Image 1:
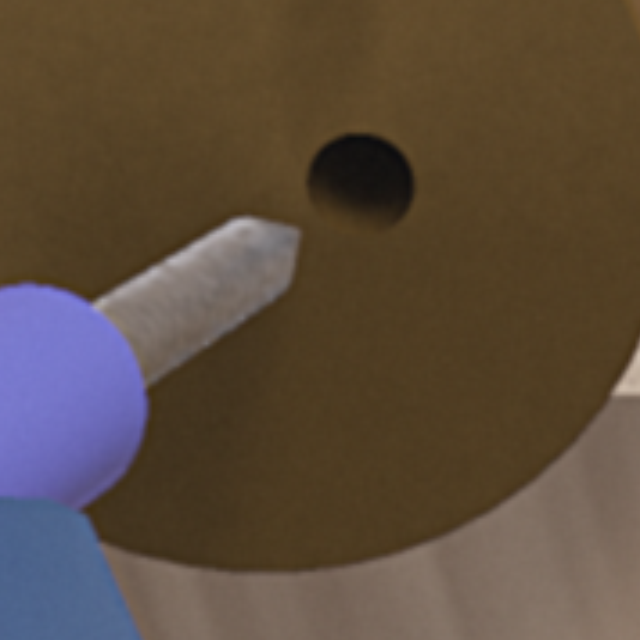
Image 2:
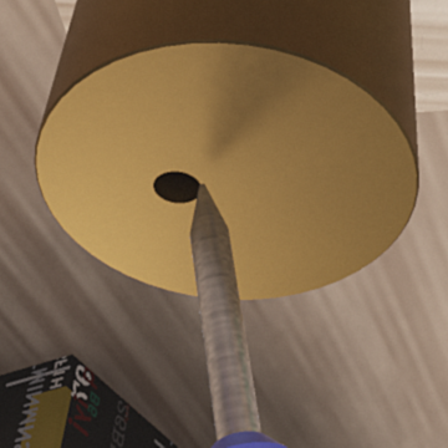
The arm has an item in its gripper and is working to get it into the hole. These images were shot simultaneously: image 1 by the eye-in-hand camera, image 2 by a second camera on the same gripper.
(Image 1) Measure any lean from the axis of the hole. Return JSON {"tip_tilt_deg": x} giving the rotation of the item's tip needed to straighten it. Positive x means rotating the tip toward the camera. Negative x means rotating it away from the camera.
{"tip_tilt_deg": 3}
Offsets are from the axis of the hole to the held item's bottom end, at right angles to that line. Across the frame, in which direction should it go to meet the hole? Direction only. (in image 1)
right
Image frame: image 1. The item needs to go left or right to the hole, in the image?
Right
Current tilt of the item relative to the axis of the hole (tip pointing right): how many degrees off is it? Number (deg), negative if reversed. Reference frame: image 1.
13
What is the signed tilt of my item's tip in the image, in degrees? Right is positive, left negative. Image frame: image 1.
13°
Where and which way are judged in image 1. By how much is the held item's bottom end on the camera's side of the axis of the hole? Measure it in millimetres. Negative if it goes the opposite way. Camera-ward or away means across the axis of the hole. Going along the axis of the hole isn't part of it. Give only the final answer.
-3.0
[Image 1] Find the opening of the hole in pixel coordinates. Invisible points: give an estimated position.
(360, 184)
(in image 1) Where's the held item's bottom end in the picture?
(293, 234)
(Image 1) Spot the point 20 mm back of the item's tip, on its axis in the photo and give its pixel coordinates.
(143, 330)
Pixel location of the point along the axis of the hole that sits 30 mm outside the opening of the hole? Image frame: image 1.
(286, 423)
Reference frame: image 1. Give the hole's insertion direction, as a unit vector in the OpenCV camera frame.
[0.02, -0.32, 0.95]
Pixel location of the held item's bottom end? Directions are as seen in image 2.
(202, 185)
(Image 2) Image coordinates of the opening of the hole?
(177, 187)
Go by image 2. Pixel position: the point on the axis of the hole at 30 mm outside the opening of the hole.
(138, 434)
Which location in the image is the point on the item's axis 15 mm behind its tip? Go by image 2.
(220, 306)
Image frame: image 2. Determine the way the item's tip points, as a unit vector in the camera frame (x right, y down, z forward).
[-0.20, -0.76, 0.62]
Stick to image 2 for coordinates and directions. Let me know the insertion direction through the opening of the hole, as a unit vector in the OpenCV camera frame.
[0.01, -0.69, 0.72]
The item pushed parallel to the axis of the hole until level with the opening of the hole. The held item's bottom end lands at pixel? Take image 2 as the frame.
(203, 174)
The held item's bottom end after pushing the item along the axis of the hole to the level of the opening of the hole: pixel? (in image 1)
(297, 223)
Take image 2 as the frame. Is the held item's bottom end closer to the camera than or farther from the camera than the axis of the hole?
closer
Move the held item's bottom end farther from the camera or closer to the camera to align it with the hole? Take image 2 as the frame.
farther
